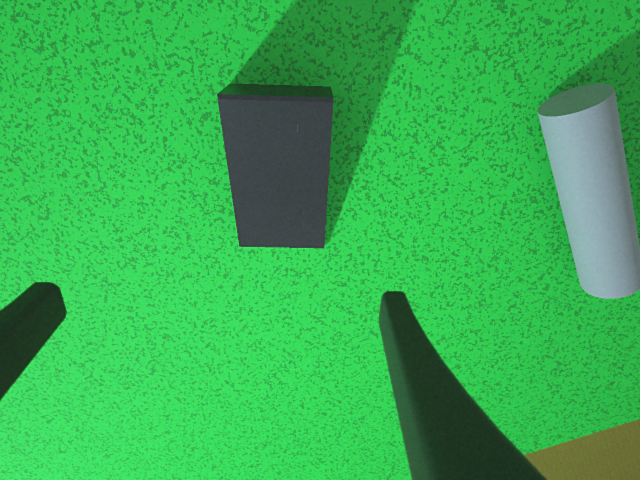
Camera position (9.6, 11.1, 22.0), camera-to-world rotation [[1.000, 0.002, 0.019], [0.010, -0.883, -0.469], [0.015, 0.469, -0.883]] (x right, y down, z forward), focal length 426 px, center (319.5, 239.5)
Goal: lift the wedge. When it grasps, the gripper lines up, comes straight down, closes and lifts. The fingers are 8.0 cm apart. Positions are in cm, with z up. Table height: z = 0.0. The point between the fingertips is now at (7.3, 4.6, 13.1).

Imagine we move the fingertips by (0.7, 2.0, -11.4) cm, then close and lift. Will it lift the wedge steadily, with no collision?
Yes

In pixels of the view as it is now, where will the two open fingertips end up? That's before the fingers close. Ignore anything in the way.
(192, 118) and (363, 125)

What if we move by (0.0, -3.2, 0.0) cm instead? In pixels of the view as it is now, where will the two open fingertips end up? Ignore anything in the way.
(94, 391) and (371, 396)

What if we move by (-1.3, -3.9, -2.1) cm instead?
(88, 357) and (326, 362)

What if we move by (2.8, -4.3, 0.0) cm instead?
(195, 416) and (459, 420)

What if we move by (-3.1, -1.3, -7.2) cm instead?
(86, 222) and (279, 228)

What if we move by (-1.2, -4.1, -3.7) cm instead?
(112, 332) and (327, 337)

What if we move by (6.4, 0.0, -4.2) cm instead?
(317, 227) and (548, 234)

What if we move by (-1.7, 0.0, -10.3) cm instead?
(139, 168) and (312, 174)
